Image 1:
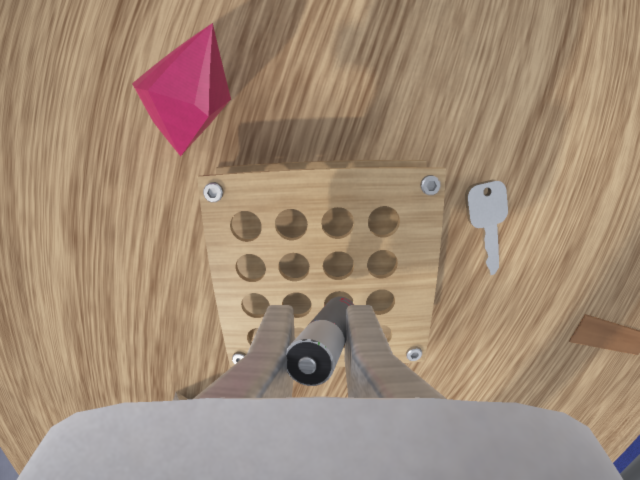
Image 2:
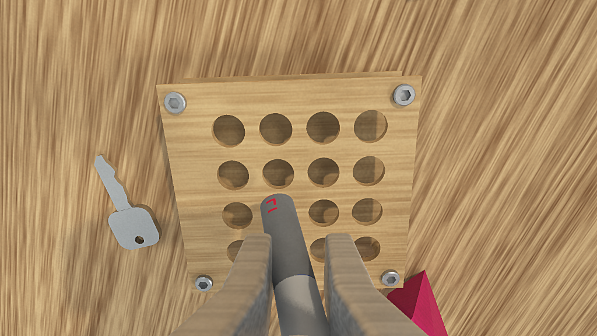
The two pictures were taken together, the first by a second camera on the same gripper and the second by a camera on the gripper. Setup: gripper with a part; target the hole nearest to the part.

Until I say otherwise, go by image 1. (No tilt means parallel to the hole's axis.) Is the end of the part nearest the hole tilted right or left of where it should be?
right
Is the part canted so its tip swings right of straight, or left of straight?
Right
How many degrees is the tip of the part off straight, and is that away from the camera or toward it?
19°, away from the camera
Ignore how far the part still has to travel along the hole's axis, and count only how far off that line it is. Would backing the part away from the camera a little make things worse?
No
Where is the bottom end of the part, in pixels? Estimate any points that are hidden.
(340, 312)
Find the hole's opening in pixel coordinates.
(338, 304)
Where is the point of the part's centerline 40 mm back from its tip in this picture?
(312, 356)
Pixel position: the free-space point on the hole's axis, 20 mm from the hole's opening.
(342, 336)
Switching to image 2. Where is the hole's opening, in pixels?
(278, 174)
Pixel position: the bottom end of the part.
(276, 205)
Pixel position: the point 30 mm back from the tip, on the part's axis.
(296, 291)
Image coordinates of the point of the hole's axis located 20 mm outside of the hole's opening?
(274, 199)
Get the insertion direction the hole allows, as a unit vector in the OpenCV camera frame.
[0.00, -0.34, 0.94]
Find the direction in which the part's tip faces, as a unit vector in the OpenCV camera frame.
[-0.21, -0.60, 0.77]
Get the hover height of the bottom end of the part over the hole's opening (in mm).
13 mm
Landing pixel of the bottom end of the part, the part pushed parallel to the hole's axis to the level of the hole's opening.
(279, 188)
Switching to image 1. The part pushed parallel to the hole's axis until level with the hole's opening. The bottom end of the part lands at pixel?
(338, 292)
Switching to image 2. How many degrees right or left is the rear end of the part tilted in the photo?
14° right.
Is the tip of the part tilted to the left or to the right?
The tip is tilted to the left.
